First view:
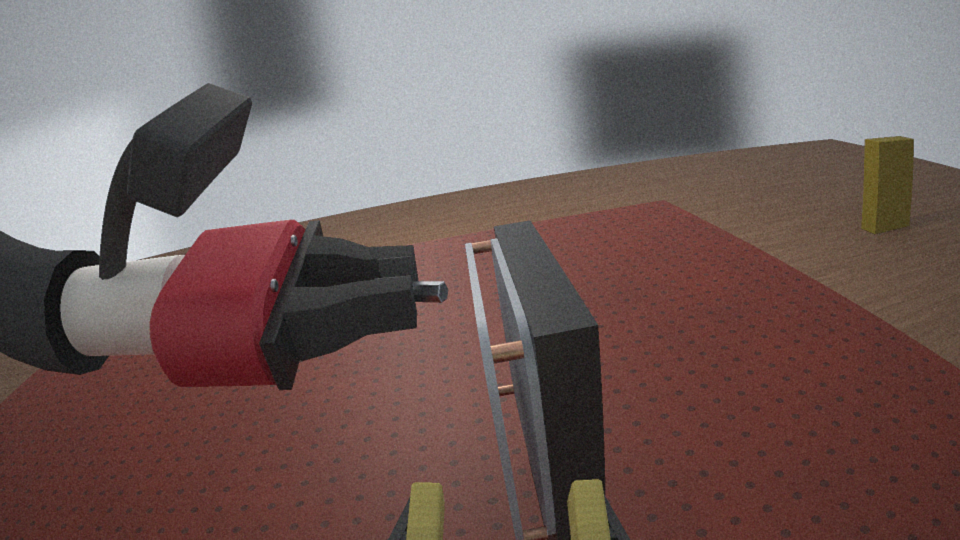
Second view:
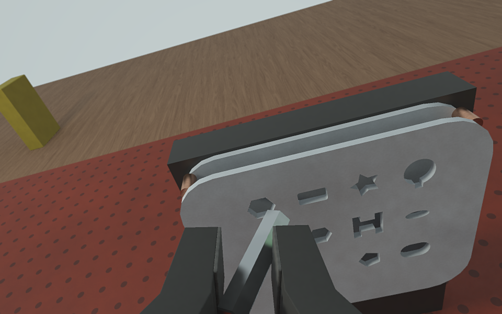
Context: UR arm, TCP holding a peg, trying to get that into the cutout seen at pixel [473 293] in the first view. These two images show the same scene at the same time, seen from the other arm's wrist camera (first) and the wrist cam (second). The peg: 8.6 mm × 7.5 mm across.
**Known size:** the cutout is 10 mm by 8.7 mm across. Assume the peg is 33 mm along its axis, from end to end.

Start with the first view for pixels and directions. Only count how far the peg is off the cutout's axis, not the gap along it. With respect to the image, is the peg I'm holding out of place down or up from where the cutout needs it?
up
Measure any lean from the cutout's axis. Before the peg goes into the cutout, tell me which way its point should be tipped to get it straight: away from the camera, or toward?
Away
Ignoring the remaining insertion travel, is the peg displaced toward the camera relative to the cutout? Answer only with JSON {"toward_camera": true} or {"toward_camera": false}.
{"toward_camera": true}
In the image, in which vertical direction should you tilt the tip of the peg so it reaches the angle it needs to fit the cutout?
Up
